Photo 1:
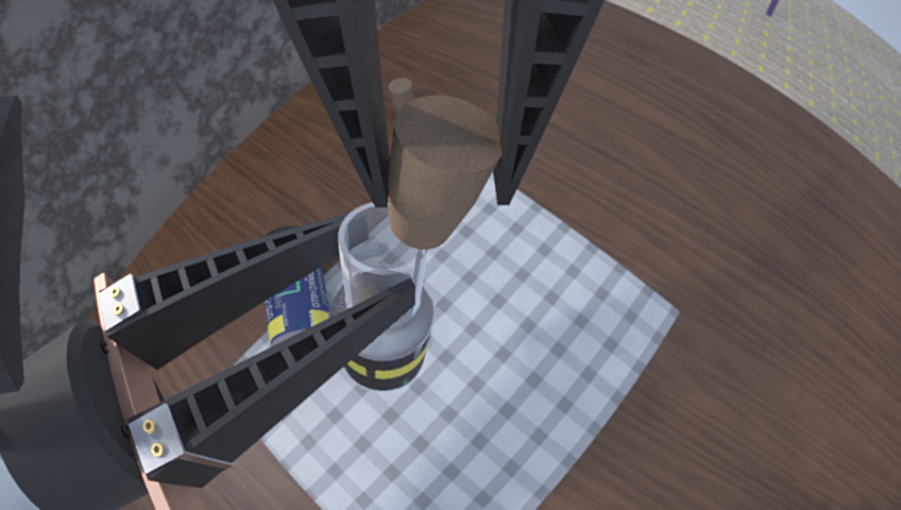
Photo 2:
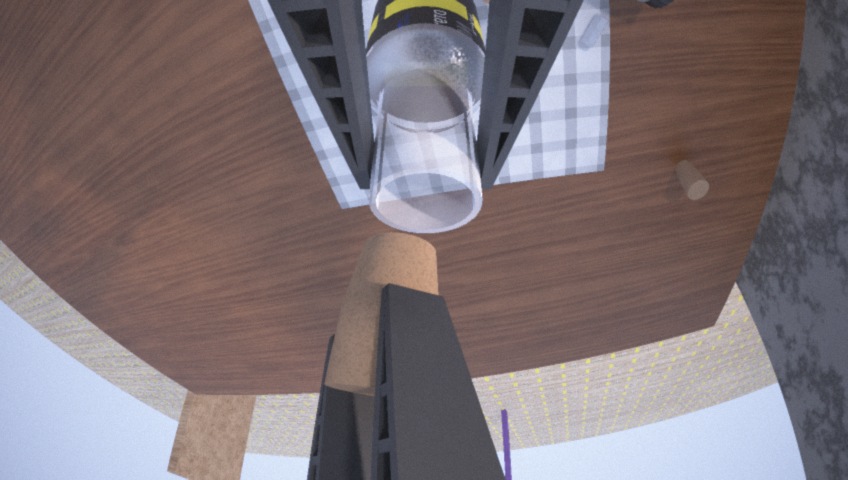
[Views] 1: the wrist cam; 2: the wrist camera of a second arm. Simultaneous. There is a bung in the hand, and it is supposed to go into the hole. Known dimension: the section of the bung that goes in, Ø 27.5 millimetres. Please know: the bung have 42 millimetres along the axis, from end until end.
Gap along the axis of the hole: 10 mm
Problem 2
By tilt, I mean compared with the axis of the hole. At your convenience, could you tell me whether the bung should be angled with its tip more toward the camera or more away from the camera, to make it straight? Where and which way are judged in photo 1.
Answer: Toward
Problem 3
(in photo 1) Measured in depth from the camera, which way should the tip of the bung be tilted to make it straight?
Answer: Toward the camera
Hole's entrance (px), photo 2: [425, 204]
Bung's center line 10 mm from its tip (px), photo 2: [395, 281]
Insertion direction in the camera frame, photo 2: [0.00, -0.88, 0.48]
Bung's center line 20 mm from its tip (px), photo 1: [433, 184]
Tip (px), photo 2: [400, 249]
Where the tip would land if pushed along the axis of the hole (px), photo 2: [401, 222]
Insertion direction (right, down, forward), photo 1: [-0.15, 0.56, 0.82]
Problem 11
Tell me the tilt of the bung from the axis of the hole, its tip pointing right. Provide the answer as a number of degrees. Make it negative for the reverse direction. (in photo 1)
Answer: -5
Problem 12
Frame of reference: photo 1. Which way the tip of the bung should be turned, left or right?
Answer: It should be turned to the right.
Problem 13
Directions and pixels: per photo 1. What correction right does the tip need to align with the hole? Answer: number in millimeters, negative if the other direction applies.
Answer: -12
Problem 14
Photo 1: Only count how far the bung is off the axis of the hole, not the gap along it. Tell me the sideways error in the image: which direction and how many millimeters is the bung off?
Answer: Right, 12 mm
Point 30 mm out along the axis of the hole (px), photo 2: [425, 303]
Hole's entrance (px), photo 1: [384, 235]
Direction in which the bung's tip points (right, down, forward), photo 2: [0.11, -0.89, 0.45]
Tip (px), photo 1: [421, 222]
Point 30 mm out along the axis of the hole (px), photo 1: [386, 174]
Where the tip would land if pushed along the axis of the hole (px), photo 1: [418, 239]
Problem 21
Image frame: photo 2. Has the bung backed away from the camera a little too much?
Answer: Yes
